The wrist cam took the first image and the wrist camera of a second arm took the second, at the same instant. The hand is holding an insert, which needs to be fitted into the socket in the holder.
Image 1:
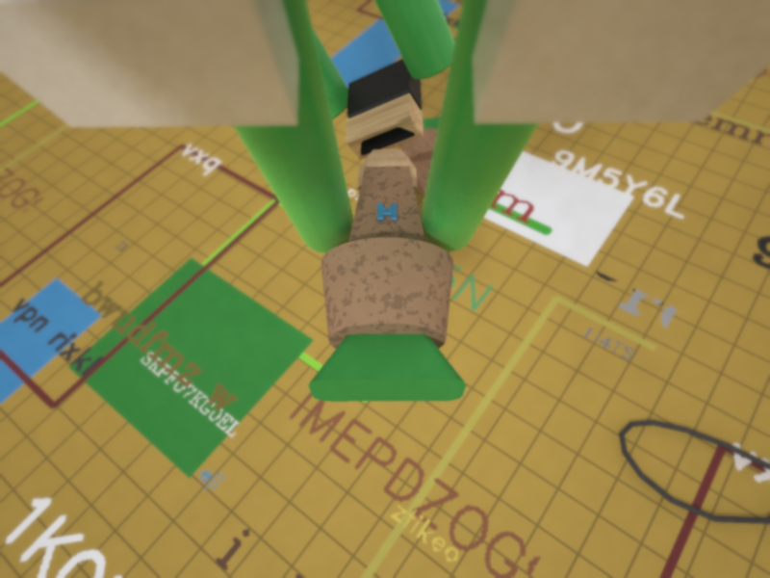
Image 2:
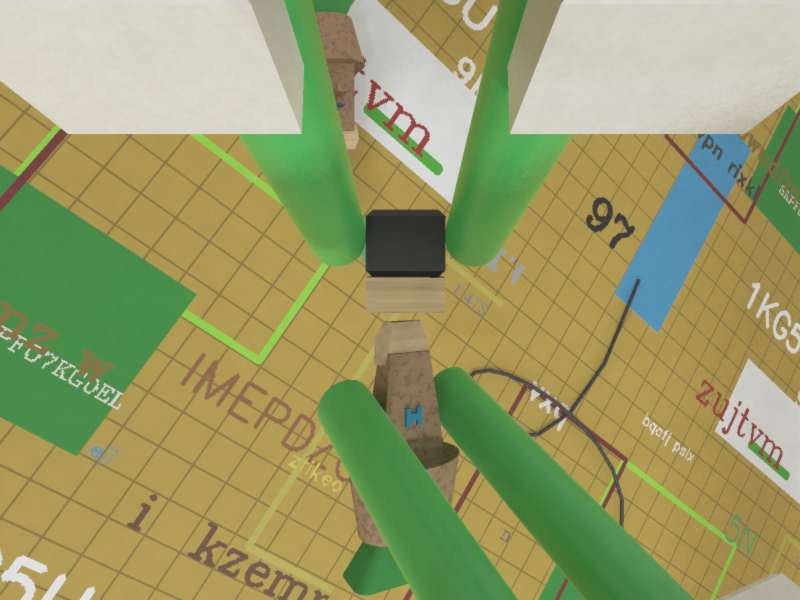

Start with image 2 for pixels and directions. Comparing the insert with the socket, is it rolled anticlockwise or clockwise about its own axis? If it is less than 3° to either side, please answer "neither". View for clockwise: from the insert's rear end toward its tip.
Clockwise
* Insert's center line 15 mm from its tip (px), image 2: (404, 381)
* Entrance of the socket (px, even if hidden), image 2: (405, 311)
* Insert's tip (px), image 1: (387, 153)
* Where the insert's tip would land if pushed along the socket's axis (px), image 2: (404, 310)
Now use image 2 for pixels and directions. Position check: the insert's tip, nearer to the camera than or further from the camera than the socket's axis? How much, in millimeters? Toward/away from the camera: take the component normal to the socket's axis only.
2.1 mm further
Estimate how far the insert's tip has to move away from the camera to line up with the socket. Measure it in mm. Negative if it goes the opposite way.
-2.1
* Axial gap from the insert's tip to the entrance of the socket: 2.6 mm
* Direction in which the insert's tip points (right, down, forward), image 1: [0.00, -0.87, 0.50]
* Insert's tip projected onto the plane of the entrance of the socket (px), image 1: (387, 145)
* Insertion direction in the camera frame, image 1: [0.00, -0.87, 0.50]
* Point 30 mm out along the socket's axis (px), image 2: (405, 434)
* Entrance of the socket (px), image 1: (384, 140)
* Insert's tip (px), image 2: (404, 321)
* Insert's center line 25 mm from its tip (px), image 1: (387, 233)
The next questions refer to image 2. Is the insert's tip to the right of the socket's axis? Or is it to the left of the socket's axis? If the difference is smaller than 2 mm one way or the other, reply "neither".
neither
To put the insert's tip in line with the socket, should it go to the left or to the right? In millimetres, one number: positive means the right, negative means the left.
0.2
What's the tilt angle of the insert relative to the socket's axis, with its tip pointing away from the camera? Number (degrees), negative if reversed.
0.0
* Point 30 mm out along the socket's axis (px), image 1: (383, 237)
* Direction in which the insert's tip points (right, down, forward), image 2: [0.00, -1.00, -0.09]
